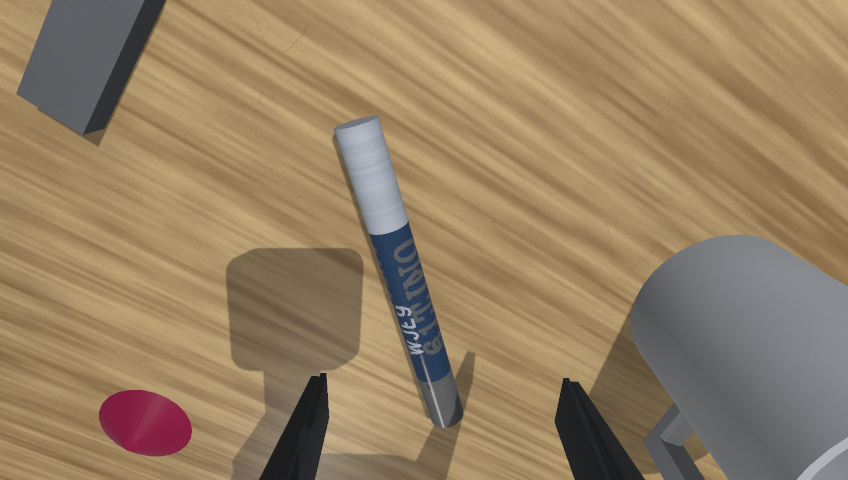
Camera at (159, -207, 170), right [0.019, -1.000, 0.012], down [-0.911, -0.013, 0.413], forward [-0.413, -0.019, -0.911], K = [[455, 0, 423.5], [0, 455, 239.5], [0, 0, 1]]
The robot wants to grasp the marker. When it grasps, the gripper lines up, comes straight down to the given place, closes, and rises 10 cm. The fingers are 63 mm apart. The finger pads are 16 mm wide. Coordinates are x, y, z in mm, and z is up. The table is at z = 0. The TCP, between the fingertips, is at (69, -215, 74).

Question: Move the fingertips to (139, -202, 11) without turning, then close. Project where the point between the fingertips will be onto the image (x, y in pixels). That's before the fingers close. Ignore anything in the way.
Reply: (403, 100)

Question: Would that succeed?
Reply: No
